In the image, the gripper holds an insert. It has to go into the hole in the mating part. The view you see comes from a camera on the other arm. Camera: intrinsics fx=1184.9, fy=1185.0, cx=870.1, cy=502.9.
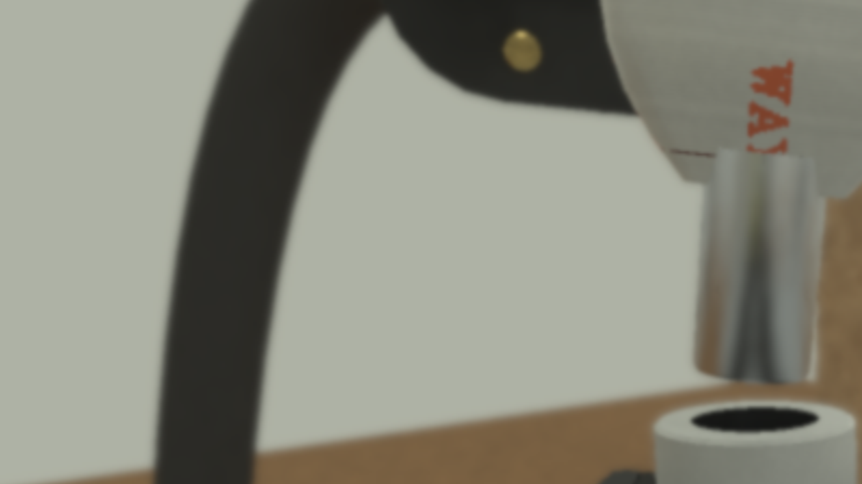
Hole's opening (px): [755, 418]
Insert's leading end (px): [751, 371]
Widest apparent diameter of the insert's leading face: 113 px
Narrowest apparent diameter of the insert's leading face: 22 px
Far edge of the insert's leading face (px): [751, 360]
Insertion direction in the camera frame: [0.00, 0.96, 0.27]
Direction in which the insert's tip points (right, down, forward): [-0.10, 0.95, 0.30]
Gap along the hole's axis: 5 mm
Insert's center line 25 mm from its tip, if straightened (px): [741, 69]
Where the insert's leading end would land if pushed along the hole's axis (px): [753, 428]
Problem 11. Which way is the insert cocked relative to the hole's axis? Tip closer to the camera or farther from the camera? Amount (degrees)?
Farther, 2°
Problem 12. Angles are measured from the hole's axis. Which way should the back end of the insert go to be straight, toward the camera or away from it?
Away from the camera, by 2°.
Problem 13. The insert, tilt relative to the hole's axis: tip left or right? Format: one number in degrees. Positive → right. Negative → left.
-6
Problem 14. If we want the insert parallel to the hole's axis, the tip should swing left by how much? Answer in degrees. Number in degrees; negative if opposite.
-6
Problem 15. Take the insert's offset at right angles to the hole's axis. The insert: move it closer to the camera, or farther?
Farther
